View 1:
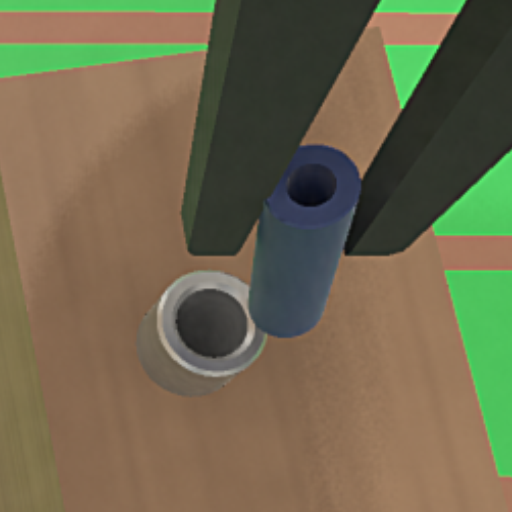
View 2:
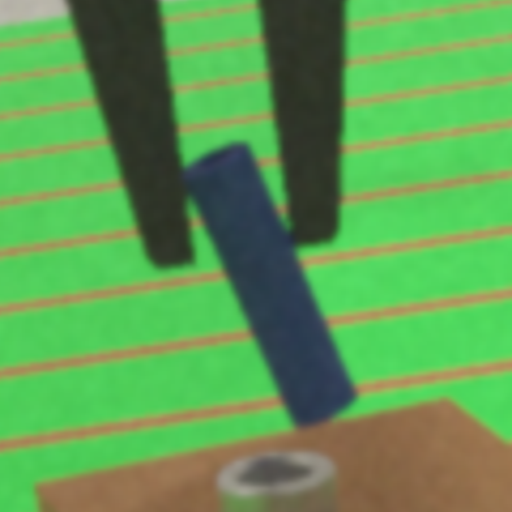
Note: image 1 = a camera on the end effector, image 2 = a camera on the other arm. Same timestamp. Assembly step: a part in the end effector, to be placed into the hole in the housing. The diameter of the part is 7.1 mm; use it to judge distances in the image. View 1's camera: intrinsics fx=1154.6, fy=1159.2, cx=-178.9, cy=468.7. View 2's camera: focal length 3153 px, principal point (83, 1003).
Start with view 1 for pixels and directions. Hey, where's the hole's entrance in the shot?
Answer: (213, 321)
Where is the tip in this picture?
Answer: (286, 303)
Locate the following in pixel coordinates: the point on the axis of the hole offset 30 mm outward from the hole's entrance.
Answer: (341, 197)
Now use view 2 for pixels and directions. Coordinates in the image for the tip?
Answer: (325, 409)
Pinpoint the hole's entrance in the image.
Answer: (275, 470)
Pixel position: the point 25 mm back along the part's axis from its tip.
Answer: (220, 173)
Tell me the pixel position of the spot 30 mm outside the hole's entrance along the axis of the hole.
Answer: (243, 161)
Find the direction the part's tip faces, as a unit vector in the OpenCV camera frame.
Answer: [0.42, 0.79, 0.44]
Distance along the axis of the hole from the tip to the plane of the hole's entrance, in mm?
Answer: 5.2 mm
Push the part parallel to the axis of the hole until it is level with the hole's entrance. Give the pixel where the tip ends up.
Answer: (330, 461)
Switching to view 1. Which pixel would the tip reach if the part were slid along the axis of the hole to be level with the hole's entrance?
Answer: (266, 320)
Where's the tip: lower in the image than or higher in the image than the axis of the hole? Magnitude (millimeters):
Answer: higher, 0.1 mm
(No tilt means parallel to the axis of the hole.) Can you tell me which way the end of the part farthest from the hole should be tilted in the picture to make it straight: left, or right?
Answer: Right
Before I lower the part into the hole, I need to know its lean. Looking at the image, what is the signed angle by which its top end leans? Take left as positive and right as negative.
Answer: 17°
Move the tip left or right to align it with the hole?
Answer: left
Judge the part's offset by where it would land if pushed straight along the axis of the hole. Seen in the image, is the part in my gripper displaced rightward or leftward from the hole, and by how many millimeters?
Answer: Rightward, 5.4 mm
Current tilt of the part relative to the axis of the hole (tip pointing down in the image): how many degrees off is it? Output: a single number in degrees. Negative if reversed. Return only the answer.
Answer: 1
